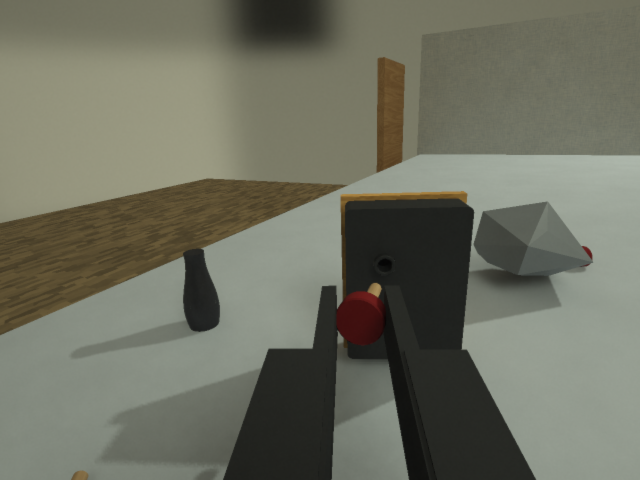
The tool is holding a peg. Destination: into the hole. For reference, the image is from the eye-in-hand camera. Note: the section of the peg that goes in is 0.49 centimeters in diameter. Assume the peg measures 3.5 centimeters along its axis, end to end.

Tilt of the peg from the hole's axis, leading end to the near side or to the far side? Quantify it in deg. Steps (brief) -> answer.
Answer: Leading end at [375, 288]
30 mm back along its center line: [361, 316]
If it were straight, that would be at [382, 326]
The difference has a component of 11.7 px to the near side
At about 2.6 px/mm, that's 11.7 / 2.6 = 4.5 mm
Its back end leans asin(4.5 / 30) = 9° that way, so its leading end points to the far side
Answer: far side, 9 deg

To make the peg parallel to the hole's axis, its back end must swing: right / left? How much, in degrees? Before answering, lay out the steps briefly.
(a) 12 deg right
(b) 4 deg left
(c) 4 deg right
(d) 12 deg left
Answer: Leading end at [375, 288]
30 mm back along its center line: [361, 316]
If it were straight, that would be at [382, 326]
The difference has a component of 18.0 px left
At about 2.94 px/mm, that's 18.0 / 2.94 = 6.1 mm
Its back end leans asin(6.1 / 30) = 12° that way, so its leading end points right
Answer: a

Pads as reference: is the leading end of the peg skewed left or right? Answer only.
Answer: right

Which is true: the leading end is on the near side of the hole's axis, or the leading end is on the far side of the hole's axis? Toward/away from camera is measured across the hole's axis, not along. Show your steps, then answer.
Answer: Leading end at [375, 288], hole at [385, 266]
Gap along the axis ≈ 19.0 mm
Pushed straight in, it lands at [372, 270]
Its miss has a component of 2.0 px to the far side
Scale that way ≈ 2.0 px/mm
Offset = 2.0 / 2.0 = 1.0 mm
Answer: far side
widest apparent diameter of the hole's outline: 15 px
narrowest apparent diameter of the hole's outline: 13 px
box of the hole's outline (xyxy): [377, 259, 392, 272]
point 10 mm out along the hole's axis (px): [387, 274]
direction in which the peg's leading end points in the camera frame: [0.30, -0.20, 0.93]
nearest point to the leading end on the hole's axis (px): [389, 283]
